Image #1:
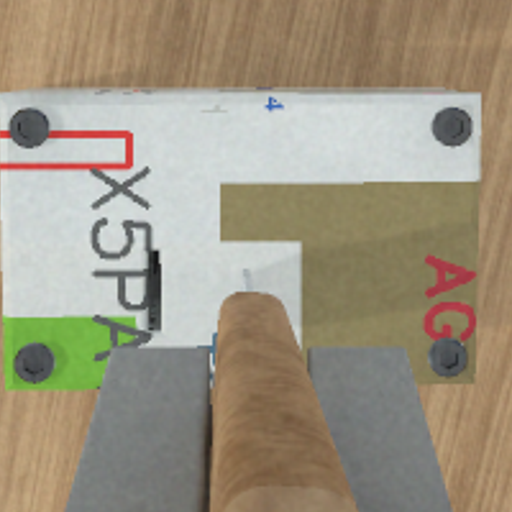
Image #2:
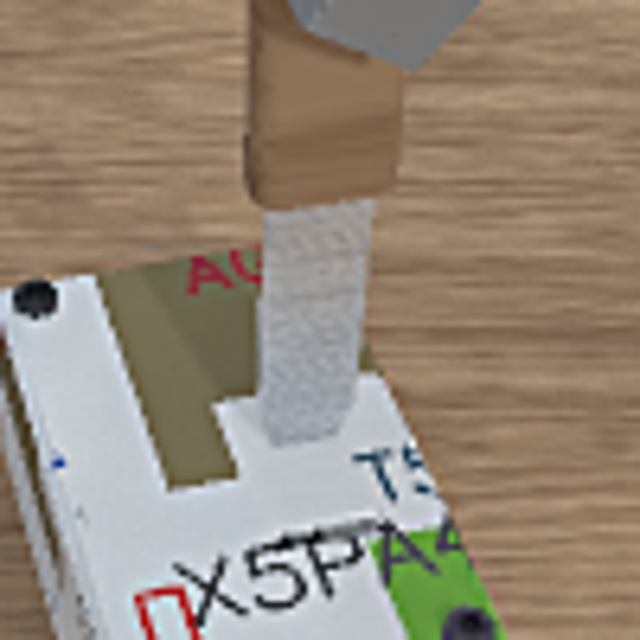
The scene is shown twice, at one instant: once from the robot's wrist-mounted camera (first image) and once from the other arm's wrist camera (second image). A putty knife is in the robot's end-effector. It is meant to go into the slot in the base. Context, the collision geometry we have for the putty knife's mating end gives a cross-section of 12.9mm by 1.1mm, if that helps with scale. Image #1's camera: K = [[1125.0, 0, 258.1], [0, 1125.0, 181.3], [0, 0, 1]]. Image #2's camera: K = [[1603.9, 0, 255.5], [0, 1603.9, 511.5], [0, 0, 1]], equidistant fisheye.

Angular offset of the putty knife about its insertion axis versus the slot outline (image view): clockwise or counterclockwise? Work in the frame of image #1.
clockwise
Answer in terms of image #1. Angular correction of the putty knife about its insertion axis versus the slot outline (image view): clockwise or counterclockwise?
counterclockwise
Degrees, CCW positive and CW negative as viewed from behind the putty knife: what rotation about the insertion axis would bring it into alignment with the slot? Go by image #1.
4°
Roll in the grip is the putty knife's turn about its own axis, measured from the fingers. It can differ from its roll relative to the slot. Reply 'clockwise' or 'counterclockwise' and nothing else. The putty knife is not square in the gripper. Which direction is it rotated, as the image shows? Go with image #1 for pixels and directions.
clockwise
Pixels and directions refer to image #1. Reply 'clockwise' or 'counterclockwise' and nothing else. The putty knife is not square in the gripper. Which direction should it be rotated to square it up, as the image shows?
counterclockwise
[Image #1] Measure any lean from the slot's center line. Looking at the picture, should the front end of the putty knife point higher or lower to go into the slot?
higher
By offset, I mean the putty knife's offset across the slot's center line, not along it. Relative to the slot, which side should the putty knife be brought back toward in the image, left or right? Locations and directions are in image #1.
Left
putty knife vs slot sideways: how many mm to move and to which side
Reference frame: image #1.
14.9 mm, left
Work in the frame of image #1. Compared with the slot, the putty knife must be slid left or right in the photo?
Left
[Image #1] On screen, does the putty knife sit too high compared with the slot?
No
